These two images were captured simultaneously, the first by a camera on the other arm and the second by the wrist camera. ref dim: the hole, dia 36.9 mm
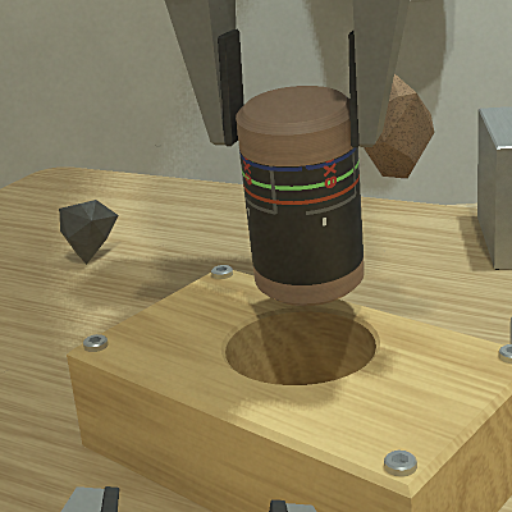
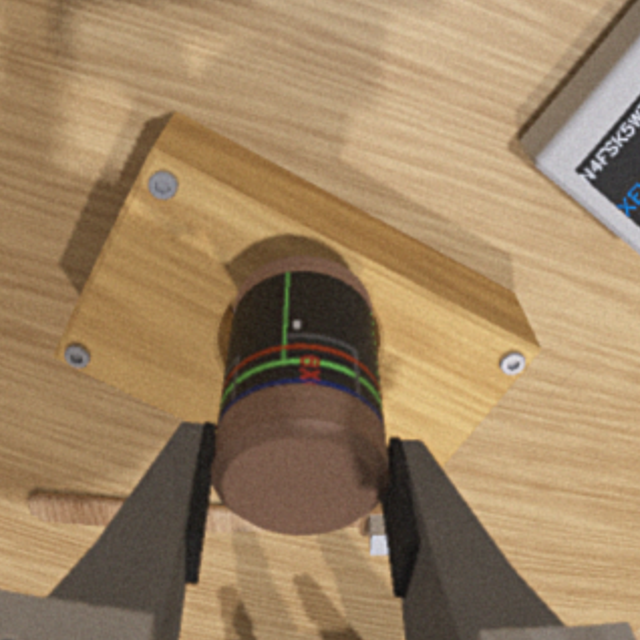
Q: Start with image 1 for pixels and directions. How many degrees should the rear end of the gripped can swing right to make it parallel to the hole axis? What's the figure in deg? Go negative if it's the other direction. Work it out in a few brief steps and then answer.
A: Leading end at (309, 280)
30 mm back along its center line: (300, 174)
If it were straight, that would be at (302, 169)
The difference has a component of 2.3 px left
At about 4.14 px/mm, that's 2.3 / 4.14 = 0.6 mm
Its rear end leans asin(0.6 / 30) = 1° that way, so its leading end points right
Answer: 1

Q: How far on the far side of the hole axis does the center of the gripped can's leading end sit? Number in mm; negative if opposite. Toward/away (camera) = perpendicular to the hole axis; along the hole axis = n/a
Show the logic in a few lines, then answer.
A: Image 1: leading end at (309, 280), hole at (299, 343)
Image 2: leading end at (303, 308), hole at (298, 346)
Let g be the gap along the axis, d the offset away from image 1's camera, and s the offset to the right in image 1
s ≈ 3.5 mm
In image 1 it looks 15.7 mm out along the axis: 0.87 g + 0.49 d = 15.7
In image 2 it looks -7.8 mm out along the axis: 0.55 g - 0.82 d - 0.15 s = -7.8
Solving: g = 9.5 mm, d = 15.2 mm
Answer: 15.2

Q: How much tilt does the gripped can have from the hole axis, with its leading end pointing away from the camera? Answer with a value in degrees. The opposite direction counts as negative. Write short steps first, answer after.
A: If it were straight, the gripped can would be seen about 65° from end-on
It's seen about 59° from end-on
Its rear end leans 65 - 59 = 6° toward the camera, so its leading end points away from the camera
Answer: 6
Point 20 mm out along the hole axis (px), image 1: (294, 268)
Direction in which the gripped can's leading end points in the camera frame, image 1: [0.12, 0.88, 0.46]
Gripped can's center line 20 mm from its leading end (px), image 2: (302, 372)
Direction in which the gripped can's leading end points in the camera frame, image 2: [-0.01, -0.49, 0.87]
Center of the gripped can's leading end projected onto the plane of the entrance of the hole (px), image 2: (303, 285)
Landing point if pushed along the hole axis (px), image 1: (311, 313)
